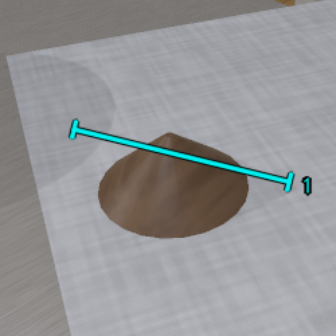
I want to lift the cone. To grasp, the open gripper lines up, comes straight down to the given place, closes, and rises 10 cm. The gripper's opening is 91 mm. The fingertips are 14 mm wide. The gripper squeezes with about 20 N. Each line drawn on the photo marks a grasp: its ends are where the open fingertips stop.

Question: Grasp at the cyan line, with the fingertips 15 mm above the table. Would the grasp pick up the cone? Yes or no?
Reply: No
